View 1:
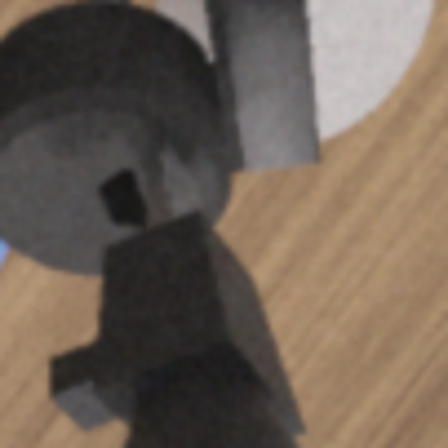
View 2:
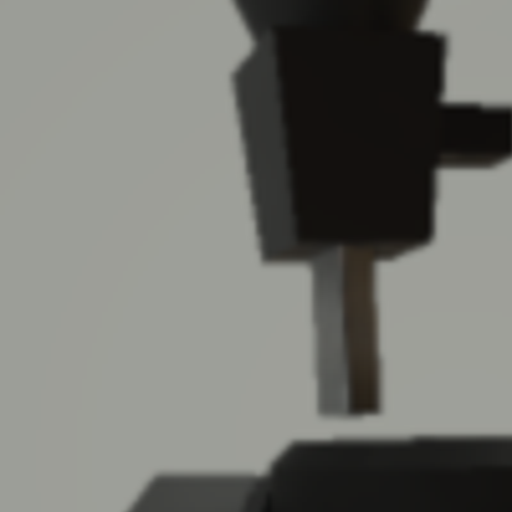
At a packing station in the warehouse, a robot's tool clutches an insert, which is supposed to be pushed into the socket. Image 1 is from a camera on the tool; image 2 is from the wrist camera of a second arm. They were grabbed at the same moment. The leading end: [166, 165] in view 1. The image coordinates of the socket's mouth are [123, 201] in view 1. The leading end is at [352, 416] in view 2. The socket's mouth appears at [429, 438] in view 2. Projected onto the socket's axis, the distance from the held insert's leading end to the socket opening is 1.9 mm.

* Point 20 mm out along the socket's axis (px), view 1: [134, 372]
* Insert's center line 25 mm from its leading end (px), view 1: [199, 395]
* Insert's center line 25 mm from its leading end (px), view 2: [336, 75]
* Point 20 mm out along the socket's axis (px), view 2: [424, 179]
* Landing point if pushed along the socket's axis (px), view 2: [353, 441]
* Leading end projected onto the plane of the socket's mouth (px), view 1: [164, 152]
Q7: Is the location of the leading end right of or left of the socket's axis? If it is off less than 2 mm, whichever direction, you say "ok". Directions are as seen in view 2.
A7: Left
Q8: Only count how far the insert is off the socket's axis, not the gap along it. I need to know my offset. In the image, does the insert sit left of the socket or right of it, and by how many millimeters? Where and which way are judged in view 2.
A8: Left of it, 5.8 mm
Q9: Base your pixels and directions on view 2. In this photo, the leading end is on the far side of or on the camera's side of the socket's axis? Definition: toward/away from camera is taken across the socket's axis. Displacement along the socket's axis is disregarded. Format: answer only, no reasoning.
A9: Camera's side
